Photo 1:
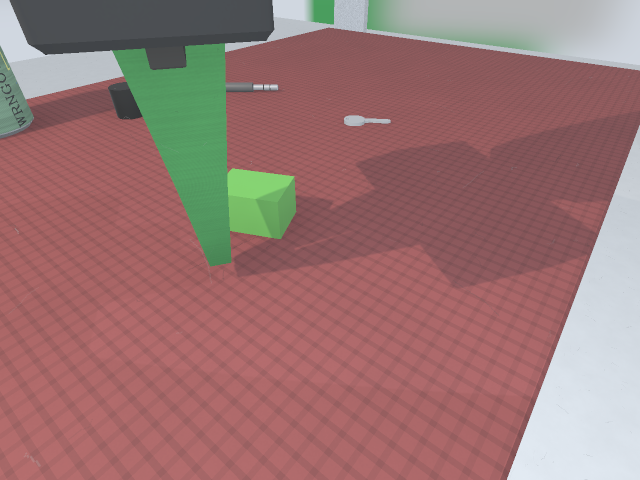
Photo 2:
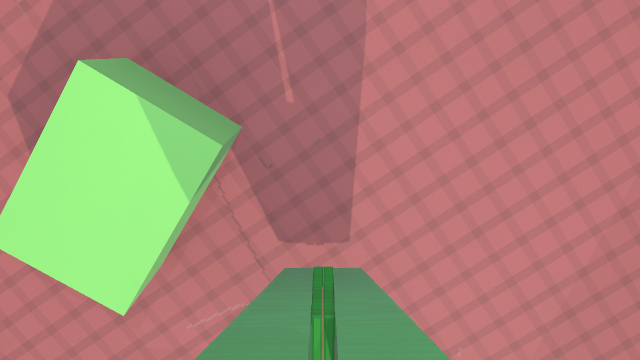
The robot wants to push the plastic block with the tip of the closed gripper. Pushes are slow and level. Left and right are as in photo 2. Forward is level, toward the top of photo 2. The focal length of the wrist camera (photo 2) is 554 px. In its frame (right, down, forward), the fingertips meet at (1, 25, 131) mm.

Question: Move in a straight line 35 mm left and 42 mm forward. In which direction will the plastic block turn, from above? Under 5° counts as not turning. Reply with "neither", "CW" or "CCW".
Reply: CCW
